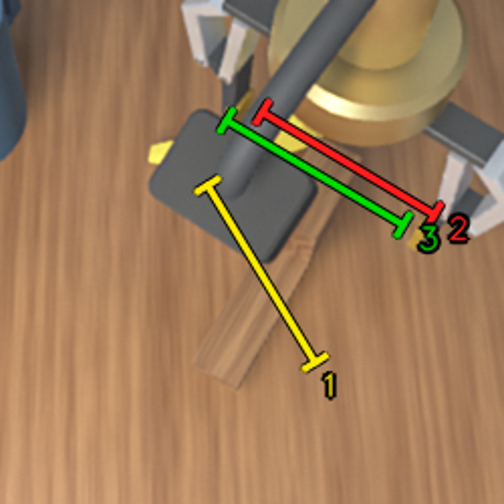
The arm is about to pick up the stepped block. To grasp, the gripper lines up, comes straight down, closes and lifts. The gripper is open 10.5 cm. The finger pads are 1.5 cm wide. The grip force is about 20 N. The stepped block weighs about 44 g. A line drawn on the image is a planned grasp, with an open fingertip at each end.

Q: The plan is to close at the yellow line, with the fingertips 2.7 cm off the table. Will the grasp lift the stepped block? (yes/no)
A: no
